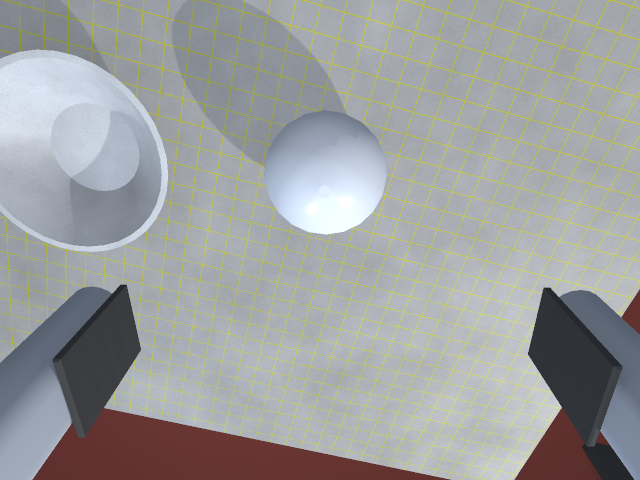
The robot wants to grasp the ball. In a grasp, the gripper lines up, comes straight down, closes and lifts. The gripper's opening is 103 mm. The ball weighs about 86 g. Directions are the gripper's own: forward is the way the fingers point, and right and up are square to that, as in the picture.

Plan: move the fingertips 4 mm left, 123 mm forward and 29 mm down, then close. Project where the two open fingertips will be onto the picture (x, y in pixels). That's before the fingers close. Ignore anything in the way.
(231, 233) and (418, 234)

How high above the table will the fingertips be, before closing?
41 mm

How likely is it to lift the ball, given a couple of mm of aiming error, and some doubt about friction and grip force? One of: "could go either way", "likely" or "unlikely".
unlikely

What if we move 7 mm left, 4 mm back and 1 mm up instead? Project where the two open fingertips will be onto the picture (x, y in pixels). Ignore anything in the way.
(97, 324) and (512, 328)
